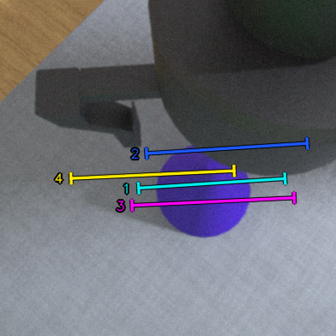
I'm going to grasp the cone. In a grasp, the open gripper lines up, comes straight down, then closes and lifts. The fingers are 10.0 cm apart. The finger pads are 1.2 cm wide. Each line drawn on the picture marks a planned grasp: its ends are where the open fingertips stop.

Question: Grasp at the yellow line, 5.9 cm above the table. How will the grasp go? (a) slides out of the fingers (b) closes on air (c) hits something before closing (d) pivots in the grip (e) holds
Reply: e
